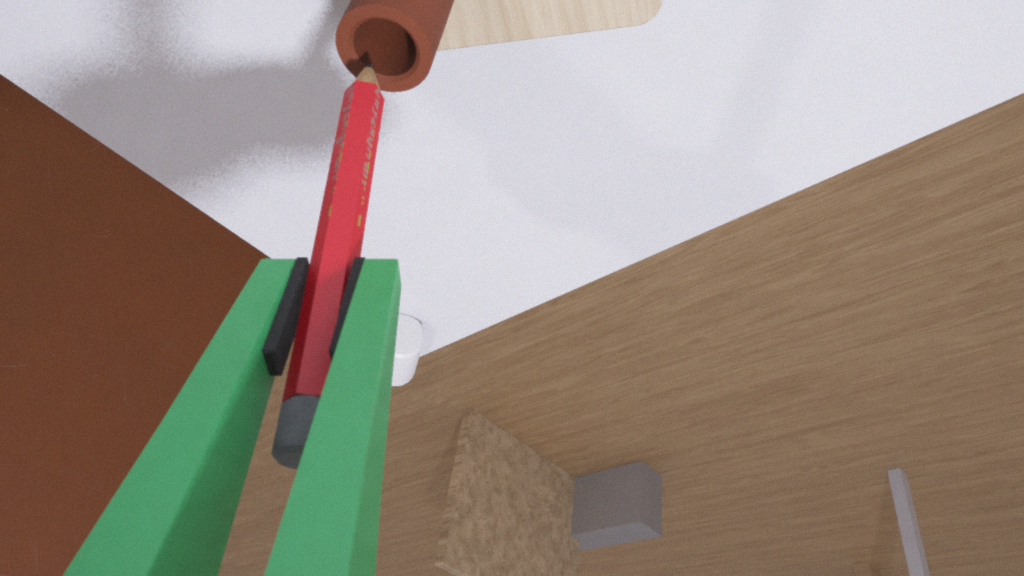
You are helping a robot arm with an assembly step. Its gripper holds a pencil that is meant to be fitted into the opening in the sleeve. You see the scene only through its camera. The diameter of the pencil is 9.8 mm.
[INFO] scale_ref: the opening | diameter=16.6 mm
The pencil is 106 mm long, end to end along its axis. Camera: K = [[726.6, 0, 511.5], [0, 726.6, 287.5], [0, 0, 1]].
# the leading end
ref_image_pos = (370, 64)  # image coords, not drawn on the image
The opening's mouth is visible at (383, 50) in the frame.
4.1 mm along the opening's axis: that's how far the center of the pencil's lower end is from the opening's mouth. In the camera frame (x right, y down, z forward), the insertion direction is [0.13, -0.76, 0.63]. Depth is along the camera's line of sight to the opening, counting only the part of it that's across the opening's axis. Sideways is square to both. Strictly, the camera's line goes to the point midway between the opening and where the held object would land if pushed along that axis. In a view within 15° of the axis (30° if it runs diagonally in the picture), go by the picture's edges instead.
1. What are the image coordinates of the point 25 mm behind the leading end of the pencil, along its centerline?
(358, 132)
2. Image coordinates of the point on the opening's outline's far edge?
(373, 74)
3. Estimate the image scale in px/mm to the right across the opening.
4.1
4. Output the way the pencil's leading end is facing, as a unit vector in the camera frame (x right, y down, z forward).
[0.00, -0.82, 0.58]
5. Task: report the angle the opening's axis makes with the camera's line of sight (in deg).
36
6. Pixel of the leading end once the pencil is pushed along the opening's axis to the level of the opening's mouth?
(374, 55)
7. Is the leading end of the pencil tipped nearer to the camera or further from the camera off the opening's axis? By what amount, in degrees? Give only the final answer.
0°
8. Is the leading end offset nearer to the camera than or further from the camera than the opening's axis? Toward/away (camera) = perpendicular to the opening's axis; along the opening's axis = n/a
Further
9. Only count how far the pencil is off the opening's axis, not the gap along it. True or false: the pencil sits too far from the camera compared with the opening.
True
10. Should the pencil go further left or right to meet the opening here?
right
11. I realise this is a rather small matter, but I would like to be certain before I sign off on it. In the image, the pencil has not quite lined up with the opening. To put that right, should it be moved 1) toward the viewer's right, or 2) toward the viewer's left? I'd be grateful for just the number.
1
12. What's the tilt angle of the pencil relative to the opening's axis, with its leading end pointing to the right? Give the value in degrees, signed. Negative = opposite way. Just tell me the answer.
-8
